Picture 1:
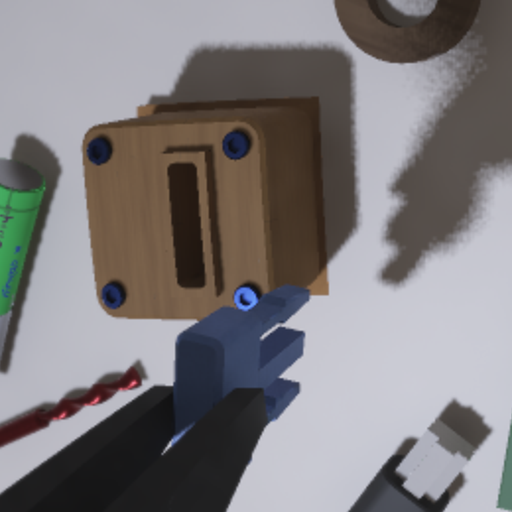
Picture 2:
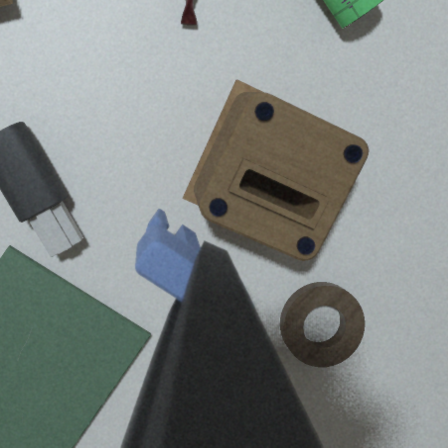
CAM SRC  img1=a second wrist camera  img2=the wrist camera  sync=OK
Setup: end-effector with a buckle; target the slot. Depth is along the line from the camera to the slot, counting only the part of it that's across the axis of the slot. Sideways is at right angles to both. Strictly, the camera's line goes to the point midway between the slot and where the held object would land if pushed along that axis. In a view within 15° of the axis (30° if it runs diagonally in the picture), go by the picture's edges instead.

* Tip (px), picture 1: (292,339)
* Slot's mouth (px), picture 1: (186,226)
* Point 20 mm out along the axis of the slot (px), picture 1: (138,247)
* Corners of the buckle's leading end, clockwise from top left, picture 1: (284,283), (310,289), (299,393), (274,387)
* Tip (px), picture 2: (183,235)
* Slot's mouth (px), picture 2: (279,194)
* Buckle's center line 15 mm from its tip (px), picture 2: (187,250)
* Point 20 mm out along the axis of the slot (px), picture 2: (297,209)
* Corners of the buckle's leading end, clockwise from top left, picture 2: (158,207), (218,247), (207,262), (148,222)
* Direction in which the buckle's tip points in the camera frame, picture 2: [-0.09, -0.17, 0.98]
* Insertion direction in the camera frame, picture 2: [-0.07, -0.18, 0.98]
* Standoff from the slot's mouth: 3.4 mm
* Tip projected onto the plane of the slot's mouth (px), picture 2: (183,232)
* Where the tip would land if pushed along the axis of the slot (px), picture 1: (298,334)
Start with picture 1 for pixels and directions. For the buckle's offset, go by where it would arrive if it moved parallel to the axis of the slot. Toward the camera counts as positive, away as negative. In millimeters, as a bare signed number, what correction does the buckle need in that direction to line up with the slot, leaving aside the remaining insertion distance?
-8.9
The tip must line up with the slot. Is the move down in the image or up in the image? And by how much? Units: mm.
Up, 30.1 mm
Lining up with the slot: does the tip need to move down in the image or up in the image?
Up
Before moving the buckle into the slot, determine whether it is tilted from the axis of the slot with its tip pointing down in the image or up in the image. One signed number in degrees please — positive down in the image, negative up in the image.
1.1
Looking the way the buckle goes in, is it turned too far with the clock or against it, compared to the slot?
With it
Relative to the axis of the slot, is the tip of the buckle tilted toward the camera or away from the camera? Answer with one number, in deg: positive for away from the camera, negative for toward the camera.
-0.4
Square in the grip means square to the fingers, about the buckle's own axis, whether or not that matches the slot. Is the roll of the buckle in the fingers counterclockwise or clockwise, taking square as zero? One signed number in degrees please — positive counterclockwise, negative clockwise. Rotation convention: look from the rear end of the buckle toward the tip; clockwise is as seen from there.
-11.1
